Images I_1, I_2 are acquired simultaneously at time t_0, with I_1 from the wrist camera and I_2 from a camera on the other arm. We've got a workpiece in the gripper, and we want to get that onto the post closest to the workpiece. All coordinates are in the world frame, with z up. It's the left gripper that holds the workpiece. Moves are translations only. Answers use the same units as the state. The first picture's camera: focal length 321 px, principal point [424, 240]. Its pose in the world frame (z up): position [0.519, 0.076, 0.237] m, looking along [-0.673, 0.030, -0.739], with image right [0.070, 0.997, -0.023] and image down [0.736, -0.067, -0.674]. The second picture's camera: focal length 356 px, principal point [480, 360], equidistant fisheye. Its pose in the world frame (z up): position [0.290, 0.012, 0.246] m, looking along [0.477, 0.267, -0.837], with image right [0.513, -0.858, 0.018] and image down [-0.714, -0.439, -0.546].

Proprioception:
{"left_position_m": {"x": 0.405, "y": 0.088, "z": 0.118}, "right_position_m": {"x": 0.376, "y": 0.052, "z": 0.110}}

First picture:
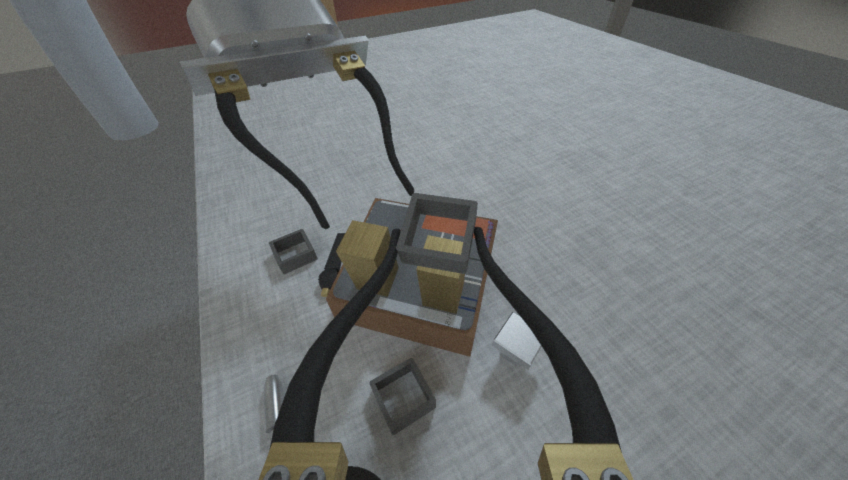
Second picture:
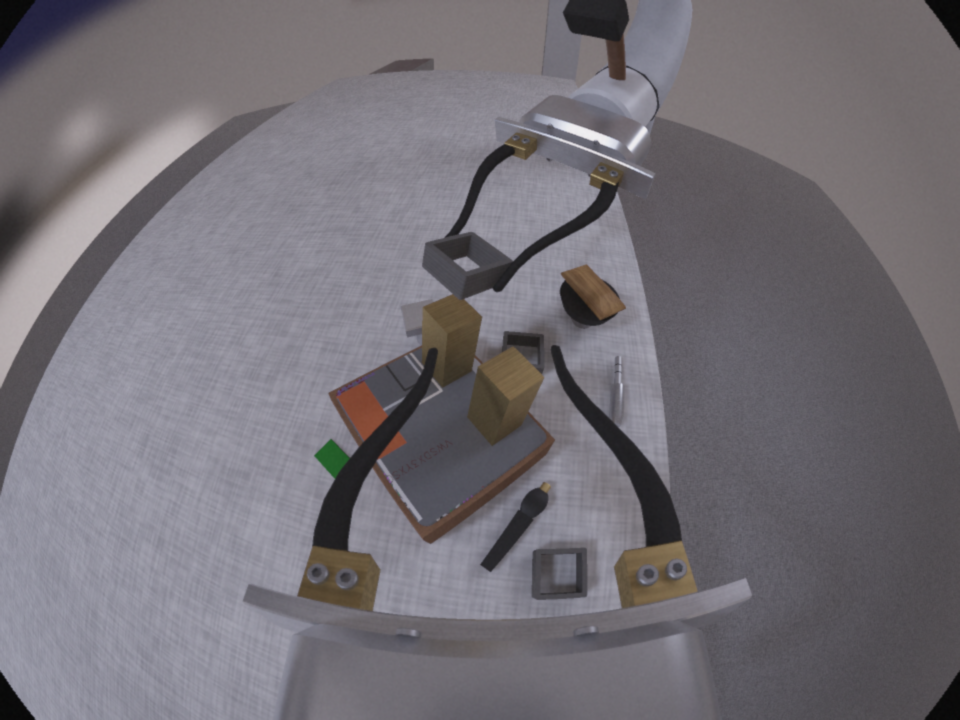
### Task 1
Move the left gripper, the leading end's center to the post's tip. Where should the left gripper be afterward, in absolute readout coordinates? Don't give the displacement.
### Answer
{"x": 0.397, "y": 0.091, "z": 0.094}
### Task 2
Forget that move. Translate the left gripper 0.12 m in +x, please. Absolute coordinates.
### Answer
{"x": 0.525, "y": 0.088, "z": 0.118}
